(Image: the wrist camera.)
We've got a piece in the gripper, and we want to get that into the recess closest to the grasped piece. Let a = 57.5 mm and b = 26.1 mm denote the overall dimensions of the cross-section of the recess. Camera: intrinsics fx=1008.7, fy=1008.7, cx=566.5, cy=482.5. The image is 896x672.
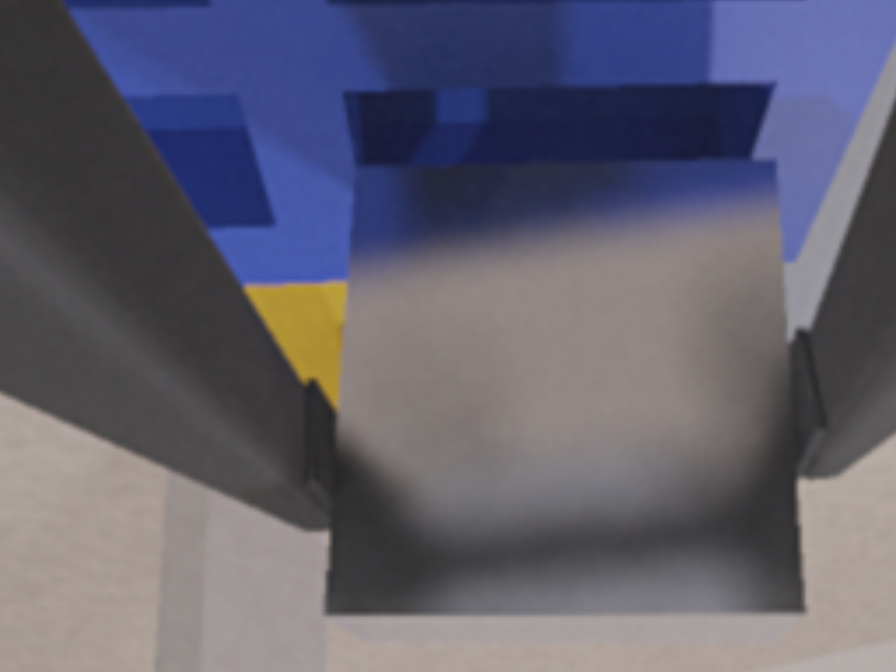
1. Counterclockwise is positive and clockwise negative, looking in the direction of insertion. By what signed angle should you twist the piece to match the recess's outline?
-7°
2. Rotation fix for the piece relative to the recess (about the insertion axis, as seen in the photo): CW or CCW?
CW
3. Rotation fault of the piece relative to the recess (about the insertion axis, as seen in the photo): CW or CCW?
CCW
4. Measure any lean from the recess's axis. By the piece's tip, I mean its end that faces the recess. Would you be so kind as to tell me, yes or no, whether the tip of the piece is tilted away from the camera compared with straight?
No
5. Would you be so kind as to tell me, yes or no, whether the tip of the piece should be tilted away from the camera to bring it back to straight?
Yes
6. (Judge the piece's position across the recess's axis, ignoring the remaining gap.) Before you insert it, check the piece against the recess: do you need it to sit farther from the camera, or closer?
Farther
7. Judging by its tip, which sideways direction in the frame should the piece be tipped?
Left
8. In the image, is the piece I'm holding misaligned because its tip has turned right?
Yes
